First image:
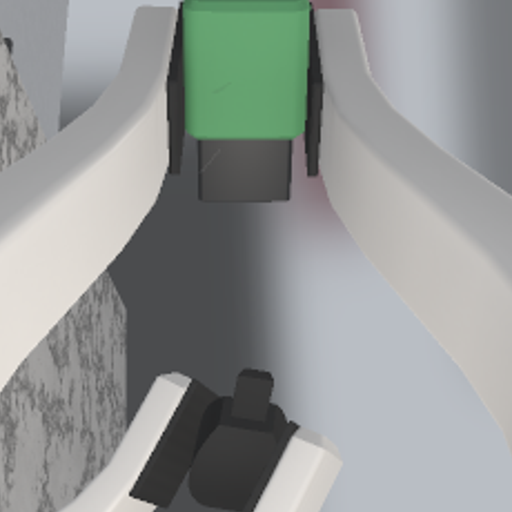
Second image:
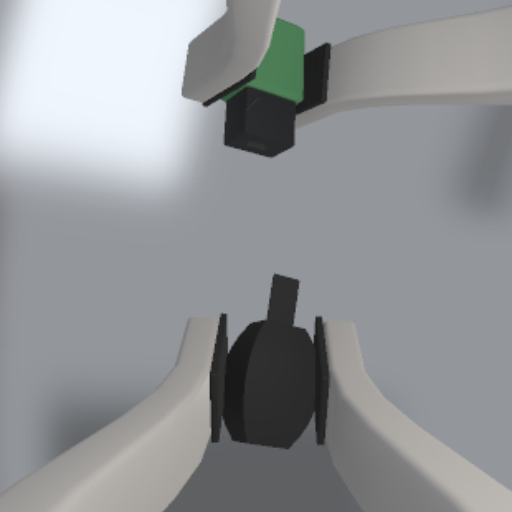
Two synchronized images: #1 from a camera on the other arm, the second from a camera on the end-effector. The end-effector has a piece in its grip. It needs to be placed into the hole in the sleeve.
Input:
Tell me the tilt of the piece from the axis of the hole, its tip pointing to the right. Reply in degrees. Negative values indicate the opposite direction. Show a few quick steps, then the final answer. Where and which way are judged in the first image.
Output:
Tip at (256, 374)
30 mm back along its center line: (230, 496)
If it were straight, that would be at (253, 498)
The difference has a component of 23.1 px to the left
At about 6.21 px/mm, that's 23.1 / 6.21 = 3.7 mm
Its tail end leans asin(3.7 / 30) = 7° that way, so its tip points to the right
Answer: 7
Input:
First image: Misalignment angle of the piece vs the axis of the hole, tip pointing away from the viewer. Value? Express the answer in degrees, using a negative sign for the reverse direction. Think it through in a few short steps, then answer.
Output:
Tip at (256, 374)
30 mm back along its center line: (230, 496)
If it were straight, that would be at (253, 498)
The difference has a component of 1.2 px away from the viewer
At about 4.59 px/mm, that's 1.2 / 4.59 = 0.3 mm
Its tail end leans asin(0.3 / 30) = 1° that way, so its tip points toward the viewer
Answer: -1
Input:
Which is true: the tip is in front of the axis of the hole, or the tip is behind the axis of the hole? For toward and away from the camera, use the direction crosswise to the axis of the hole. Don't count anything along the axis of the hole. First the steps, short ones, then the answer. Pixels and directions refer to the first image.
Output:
The first image: tip at (256, 374), hole at (243, 186)
The second image: tip at (284, 277), hole at (258, 146)
Let g be the gap along the axis, d the offset away from the first image's camera, and s the offset to the right in the first image
s ≈ 2.2 mm
In the first image it looks 27.4 mm out along the axis: 0.85 g - 0.53 d + 0.01 s = 27.4
In the second image it looks 23.2 mm out along the axis: 0.92 g + 0.33 d + 0.19 s = 23.2
Solving: g = 27.5 mm, d = -7.6 mm
Answer: in front
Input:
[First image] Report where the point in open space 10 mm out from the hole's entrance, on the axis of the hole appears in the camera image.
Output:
(243, 246)
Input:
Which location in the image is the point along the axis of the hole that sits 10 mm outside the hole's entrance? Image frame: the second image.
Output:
(256, 193)
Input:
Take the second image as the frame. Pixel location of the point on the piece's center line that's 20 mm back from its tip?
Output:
(268, 388)
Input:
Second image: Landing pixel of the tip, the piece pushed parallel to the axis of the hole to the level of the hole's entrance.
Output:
(289, 136)
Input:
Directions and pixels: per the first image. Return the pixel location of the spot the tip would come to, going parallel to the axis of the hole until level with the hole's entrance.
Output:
(260, 219)
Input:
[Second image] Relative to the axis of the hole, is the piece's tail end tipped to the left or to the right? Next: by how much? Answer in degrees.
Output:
left, 6°
